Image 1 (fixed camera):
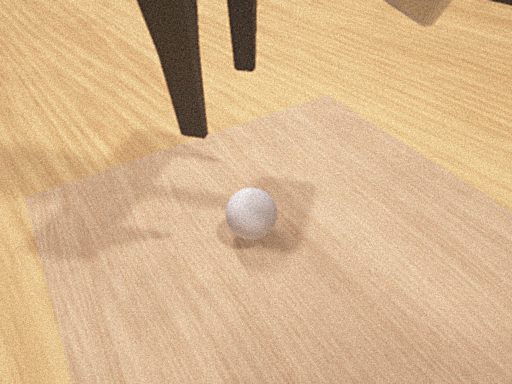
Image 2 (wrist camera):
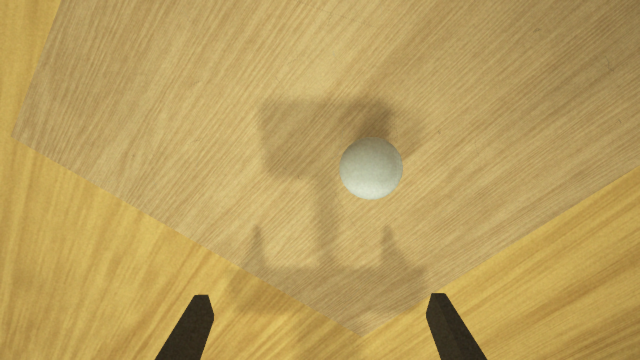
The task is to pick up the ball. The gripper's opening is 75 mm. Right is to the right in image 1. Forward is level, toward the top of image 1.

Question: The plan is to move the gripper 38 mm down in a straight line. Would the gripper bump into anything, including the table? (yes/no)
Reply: no
